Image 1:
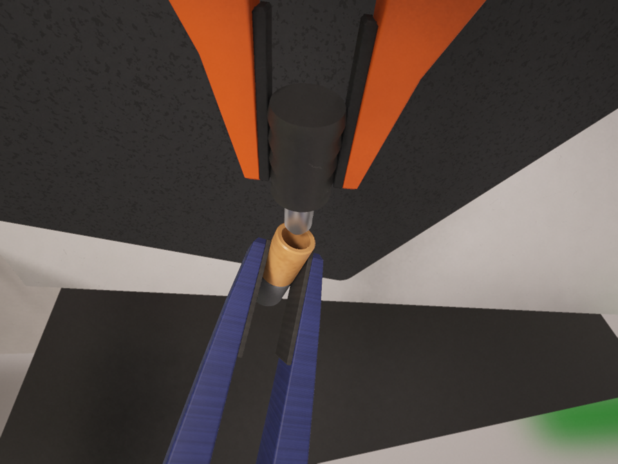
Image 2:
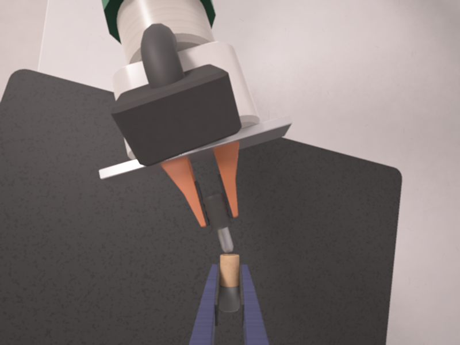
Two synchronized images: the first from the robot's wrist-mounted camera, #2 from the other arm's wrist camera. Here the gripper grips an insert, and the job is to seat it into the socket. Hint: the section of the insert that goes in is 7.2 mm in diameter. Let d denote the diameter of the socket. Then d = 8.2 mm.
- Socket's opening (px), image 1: x=296, y=236
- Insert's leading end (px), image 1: x=297, y=227
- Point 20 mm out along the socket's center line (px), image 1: x=328, y=179
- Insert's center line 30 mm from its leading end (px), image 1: x=305, y=131
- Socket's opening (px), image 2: x=229, y=255
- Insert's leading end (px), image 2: x=228, y=251
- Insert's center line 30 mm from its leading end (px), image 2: x=214, y=203
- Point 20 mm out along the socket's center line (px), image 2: x=230, y=220
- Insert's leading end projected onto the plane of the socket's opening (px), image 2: x=228, y=254
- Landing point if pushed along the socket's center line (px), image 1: x=295, y=232

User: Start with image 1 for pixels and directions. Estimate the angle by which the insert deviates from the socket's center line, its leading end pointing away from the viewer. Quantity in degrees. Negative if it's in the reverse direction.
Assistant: 16

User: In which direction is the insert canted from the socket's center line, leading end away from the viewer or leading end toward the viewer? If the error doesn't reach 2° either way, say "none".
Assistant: Away

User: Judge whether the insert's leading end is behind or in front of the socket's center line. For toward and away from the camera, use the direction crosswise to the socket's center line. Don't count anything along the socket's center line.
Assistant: Behind

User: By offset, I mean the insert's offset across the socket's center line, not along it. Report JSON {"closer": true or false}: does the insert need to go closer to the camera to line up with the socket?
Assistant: {"closer": true}

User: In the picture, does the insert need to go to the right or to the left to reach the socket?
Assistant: It needs to go to the right.

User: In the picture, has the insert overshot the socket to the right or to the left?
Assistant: It has overshot to the left.

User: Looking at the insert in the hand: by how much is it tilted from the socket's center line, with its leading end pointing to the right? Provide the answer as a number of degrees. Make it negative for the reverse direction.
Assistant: 13

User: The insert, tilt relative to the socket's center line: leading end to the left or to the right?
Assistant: Right

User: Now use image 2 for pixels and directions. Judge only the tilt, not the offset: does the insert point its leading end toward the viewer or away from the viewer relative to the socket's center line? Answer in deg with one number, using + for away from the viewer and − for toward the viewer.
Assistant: 11
